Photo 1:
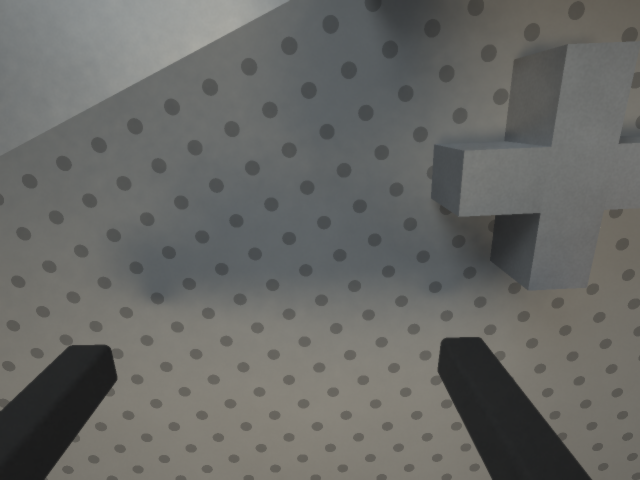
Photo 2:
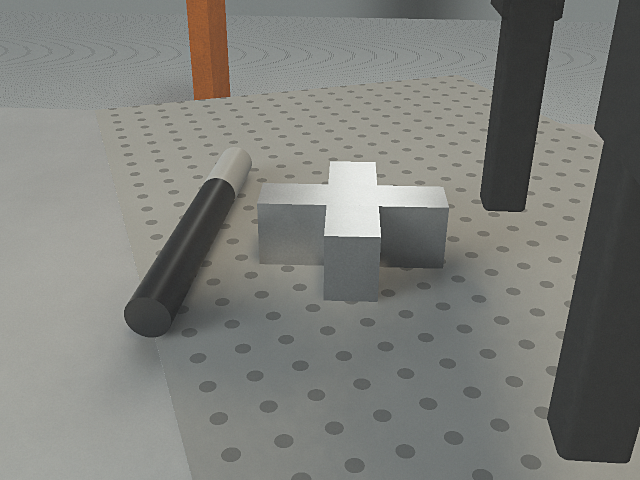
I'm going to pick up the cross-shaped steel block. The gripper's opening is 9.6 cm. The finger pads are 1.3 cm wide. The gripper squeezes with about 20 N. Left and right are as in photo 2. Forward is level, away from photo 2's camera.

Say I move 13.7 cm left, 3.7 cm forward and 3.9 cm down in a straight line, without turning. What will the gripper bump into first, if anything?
The cross-shaped steel block
